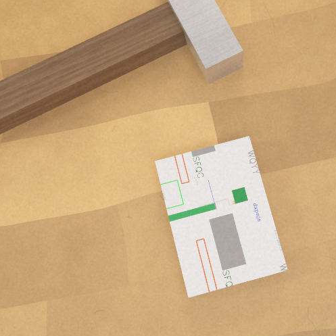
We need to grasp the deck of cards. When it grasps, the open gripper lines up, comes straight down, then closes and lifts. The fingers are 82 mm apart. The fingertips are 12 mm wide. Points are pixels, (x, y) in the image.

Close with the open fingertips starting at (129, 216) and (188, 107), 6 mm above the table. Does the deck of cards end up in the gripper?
No
